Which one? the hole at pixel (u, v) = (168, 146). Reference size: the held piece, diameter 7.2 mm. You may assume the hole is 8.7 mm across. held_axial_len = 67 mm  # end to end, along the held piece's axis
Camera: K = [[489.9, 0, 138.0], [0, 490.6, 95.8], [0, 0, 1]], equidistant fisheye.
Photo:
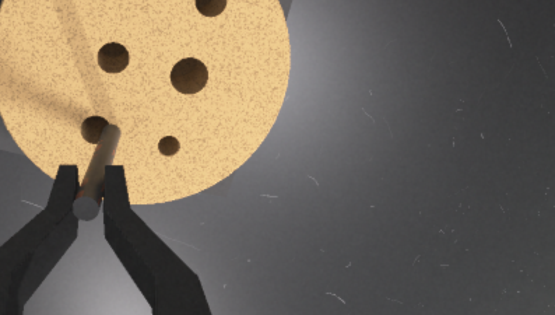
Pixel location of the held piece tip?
(111, 133)
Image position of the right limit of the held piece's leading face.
(120, 132)
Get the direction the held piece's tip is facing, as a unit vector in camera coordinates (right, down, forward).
[0.05, -0.23, 0.97]
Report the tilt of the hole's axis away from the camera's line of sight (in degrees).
25
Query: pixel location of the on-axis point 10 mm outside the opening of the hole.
(171, 156)
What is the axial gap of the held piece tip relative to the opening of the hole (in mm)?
0.6
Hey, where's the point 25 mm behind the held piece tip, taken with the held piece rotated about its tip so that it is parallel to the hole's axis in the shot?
(111, 161)
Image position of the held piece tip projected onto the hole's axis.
(168, 146)
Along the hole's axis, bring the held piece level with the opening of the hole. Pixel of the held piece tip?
(111, 132)
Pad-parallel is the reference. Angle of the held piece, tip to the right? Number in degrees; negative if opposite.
4
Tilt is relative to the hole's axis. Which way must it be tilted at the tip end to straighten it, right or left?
left
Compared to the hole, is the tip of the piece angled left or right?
Right.
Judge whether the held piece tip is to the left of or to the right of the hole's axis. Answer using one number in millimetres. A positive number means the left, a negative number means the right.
21.8
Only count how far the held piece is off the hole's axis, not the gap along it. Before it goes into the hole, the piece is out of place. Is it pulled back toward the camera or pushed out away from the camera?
Pulled back
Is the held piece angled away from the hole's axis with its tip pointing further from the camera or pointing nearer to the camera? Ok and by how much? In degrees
6 degrees further
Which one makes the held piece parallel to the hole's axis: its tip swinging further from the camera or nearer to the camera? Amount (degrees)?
6 degrees nearer
